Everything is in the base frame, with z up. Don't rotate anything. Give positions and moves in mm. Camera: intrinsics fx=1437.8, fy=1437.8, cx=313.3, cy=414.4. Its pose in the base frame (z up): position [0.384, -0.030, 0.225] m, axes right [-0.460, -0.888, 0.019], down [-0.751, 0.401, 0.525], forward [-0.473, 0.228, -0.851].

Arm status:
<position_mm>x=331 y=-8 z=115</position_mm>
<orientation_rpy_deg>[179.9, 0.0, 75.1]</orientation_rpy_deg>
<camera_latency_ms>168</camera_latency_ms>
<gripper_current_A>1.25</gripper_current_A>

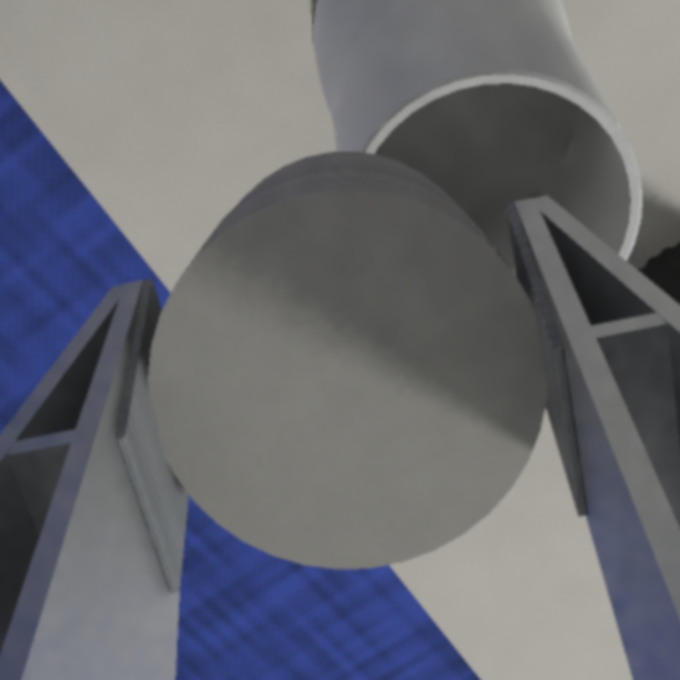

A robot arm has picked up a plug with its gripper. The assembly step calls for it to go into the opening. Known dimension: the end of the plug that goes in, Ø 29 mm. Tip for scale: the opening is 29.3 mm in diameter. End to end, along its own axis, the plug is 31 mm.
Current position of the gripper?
x=331 y=-8 z=115
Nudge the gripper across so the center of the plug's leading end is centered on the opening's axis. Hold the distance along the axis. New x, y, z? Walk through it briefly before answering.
Now at x=331 y=-8 z=115
Move by x=-7 y=-15 z=0
x: 331 - 7 = 324
y: -8 - 15 = -23
z: 115 + 0 = 115
=> x=324 y=-23 z=115
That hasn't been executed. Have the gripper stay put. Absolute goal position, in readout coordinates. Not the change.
x=331 y=-8 z=115
